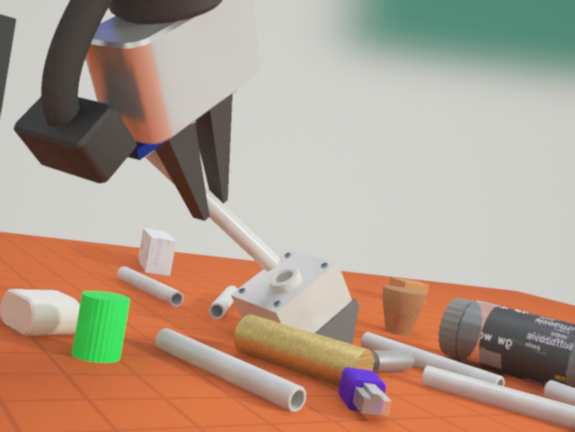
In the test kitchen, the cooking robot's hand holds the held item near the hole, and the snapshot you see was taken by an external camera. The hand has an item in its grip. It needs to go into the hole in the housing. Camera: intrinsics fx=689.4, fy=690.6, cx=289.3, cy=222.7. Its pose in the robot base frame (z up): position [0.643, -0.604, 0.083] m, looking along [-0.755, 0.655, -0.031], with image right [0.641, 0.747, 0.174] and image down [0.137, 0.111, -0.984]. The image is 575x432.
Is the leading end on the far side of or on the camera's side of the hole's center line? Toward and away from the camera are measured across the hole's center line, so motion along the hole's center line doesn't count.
camera's side
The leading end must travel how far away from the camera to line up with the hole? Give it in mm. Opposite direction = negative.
+2.8
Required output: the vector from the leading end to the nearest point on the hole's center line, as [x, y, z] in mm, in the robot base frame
[-1.0, 3.1, 2.5]
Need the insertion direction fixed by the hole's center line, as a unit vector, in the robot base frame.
[0.02, 0.62, -0.78]
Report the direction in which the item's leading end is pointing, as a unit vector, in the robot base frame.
[0.21, 0.82, -0.54]
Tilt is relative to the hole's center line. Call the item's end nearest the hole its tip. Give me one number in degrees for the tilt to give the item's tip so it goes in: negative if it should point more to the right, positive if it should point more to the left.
+21°
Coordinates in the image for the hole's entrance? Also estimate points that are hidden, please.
(283, 276)
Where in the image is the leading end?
(272, 264)
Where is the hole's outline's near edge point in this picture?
(285, 280)
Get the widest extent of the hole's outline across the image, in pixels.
19 px
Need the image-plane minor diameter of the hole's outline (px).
9 px
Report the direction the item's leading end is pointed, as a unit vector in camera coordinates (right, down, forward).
[0.65, 0.65, 0.39]
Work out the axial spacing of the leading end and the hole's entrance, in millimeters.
11.2 mm
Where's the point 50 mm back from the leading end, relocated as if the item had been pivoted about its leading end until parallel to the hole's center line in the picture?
(239, 187)
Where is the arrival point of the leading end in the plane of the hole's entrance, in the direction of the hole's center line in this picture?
(279, 280)
